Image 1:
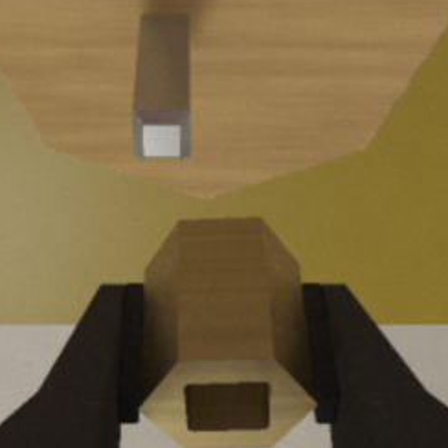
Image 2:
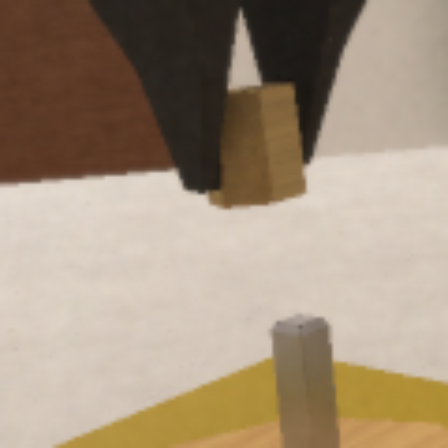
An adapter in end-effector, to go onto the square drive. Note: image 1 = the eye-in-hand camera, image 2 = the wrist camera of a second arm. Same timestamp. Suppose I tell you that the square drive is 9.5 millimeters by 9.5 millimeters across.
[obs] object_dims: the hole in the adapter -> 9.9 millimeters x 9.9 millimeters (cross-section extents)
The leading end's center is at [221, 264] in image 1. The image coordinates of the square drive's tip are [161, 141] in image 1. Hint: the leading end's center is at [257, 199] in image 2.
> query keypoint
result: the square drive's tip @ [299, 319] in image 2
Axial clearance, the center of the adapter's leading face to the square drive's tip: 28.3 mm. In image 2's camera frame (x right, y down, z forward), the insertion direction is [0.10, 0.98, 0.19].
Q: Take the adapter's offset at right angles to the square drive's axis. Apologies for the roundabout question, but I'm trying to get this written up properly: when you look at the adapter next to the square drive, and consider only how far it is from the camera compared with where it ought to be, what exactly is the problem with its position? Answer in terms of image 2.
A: It's too close to the camera

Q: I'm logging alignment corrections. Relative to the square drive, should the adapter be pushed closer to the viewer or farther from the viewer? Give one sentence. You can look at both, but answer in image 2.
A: It should be pushed farther from the viewer.

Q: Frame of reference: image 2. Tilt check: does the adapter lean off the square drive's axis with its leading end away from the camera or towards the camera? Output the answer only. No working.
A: Towards

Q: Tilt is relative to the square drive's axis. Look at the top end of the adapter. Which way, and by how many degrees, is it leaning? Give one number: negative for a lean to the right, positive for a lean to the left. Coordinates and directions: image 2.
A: +2°

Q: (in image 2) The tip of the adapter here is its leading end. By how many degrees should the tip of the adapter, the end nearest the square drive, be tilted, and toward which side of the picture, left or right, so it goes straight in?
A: 2° to the left

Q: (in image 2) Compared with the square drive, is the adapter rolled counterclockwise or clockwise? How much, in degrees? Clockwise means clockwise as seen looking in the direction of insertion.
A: 3° counterclockwise
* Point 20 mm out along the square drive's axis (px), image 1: [158, 222]
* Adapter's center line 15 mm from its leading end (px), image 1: [225, 353]
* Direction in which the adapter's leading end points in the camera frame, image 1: [0.00, -0.69, 0.73]
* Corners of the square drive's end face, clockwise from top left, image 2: [274, 321], [298, 312], [324, 316], [300, 326]
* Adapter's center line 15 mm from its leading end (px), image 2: [247, 127]
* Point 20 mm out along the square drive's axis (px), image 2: [291, 229]
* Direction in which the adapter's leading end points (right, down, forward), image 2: [0.14, 0.98, 0.16]
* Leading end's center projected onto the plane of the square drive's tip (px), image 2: [270, 329]
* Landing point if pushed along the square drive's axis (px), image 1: [216, 142]
